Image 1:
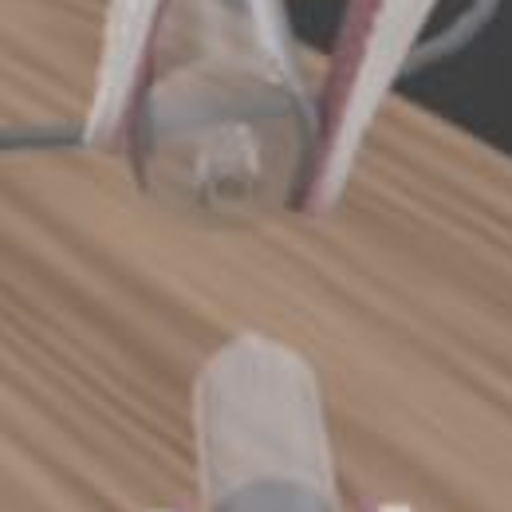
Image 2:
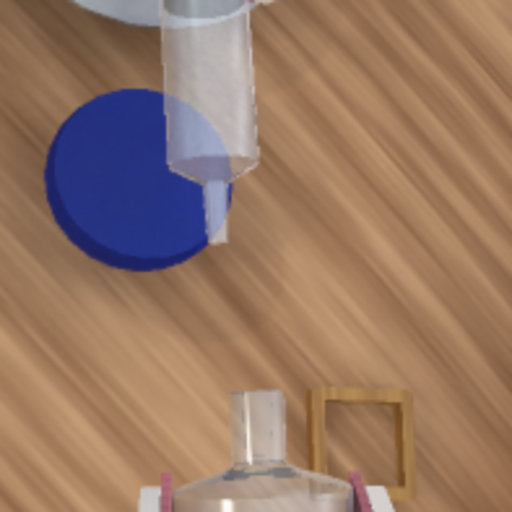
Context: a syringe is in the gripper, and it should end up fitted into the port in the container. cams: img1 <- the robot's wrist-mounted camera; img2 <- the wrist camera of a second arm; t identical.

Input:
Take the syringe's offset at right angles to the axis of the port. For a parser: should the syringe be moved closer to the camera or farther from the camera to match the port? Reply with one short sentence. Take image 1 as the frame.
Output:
It should be moved closer to the camera.
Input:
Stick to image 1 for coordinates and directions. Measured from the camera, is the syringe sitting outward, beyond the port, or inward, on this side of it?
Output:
Outward
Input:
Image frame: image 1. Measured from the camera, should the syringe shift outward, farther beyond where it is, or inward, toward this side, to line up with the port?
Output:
Inward
